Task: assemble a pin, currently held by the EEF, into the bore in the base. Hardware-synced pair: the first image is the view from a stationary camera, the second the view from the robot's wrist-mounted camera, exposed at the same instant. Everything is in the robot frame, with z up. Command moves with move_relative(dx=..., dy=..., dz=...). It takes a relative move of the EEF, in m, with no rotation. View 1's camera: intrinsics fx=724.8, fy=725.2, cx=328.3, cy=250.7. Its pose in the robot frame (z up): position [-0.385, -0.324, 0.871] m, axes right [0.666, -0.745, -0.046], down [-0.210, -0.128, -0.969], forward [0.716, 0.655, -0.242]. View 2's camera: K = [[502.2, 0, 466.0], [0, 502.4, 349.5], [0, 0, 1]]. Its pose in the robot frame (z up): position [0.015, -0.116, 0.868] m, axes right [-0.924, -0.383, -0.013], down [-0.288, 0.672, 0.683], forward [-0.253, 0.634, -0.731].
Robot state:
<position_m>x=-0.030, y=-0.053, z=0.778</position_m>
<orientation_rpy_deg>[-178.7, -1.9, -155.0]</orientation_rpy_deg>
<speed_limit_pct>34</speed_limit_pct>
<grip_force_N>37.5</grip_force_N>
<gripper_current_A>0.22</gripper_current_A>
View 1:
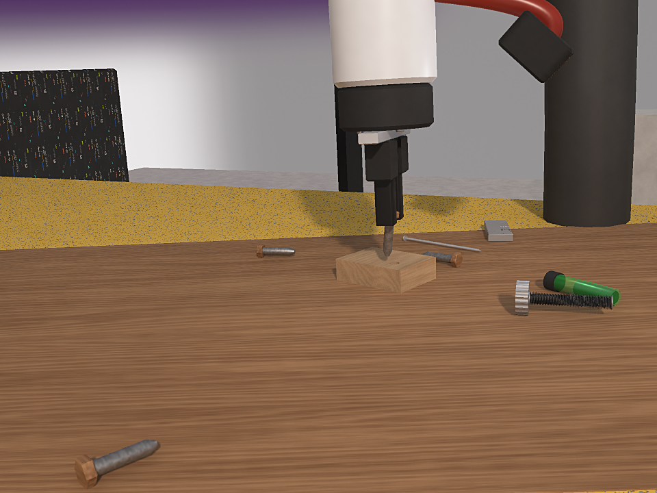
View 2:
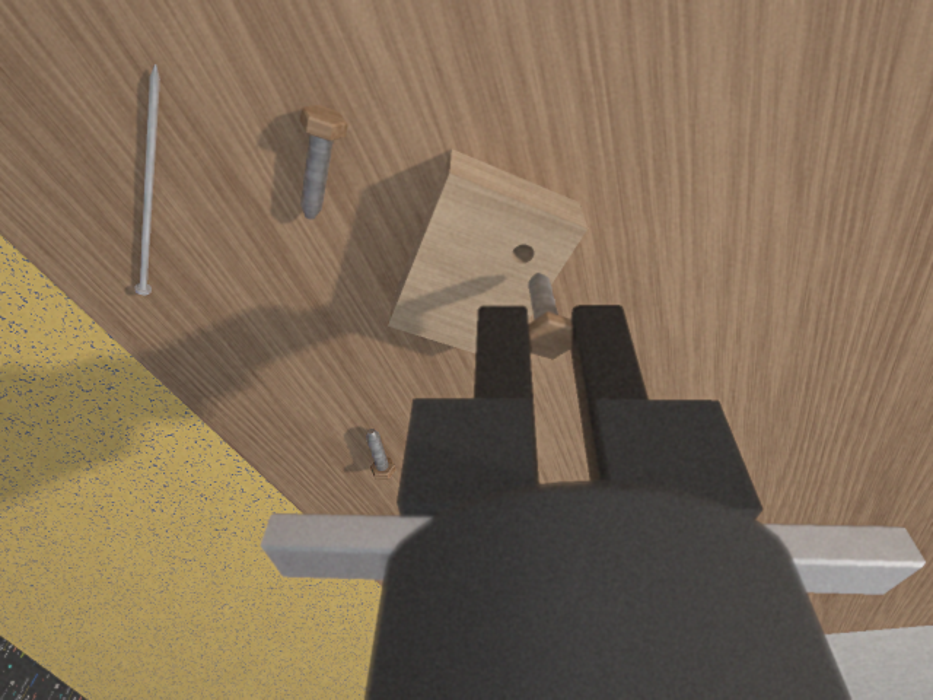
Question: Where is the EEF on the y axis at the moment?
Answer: -0.053 m
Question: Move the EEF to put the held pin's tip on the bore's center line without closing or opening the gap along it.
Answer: move_relative(dx=0.005, dy=-0.002, dz=0.000)
